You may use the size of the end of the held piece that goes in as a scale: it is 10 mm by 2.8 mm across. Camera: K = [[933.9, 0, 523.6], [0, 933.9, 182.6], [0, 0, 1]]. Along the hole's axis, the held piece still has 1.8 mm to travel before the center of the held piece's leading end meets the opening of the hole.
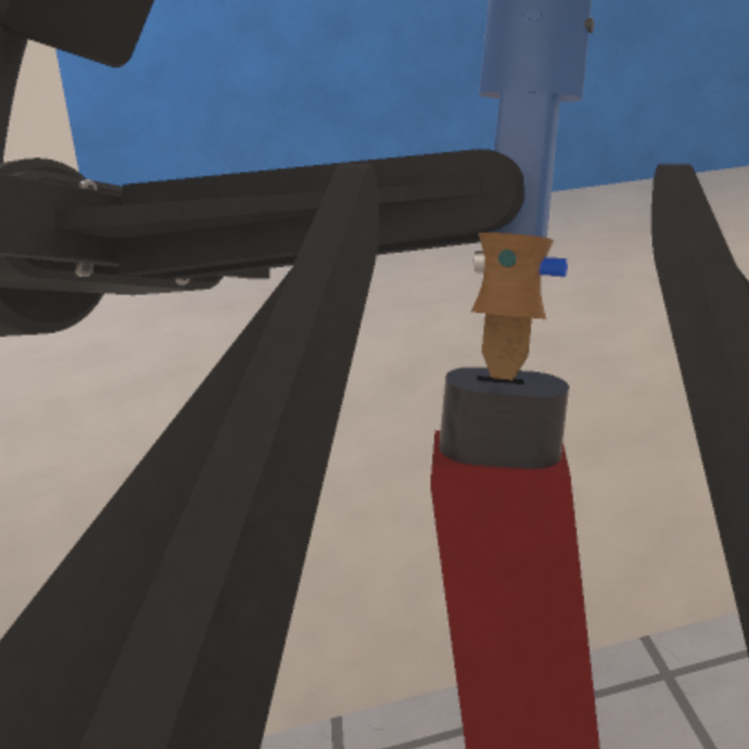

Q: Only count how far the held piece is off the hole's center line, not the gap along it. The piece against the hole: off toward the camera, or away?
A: toward the camera
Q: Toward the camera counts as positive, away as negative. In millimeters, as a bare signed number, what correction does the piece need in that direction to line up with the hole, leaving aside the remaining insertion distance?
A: -3.8
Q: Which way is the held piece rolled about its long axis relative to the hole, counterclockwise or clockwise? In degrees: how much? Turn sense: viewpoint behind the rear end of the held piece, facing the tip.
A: clockwise, 18 degrees
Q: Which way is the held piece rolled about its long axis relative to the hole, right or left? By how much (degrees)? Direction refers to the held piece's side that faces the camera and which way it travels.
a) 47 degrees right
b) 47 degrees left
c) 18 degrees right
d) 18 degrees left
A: d
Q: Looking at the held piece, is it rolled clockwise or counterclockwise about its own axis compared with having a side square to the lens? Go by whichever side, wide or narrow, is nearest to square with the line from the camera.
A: clockwise
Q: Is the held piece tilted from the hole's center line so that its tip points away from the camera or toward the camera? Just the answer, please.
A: toward
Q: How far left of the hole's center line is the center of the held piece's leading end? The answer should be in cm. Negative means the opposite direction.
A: -0.04
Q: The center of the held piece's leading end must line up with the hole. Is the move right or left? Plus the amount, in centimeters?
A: left, 0.04 cm
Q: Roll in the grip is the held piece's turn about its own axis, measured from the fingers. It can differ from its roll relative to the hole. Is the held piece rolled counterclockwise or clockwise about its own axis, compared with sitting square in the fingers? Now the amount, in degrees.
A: counterclockwise, 11 degrees
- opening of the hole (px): (500, 380)
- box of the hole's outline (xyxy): [476, 375, 524, 384]
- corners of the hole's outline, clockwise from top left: (476, 375), (523, 379), (524, 384), (476, 381)
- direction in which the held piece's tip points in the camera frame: [-0.10, 0.99, -0.14]
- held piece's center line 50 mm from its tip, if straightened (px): (526, 151)
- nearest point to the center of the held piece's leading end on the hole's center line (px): (501, 372)
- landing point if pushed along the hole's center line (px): (501, 386)
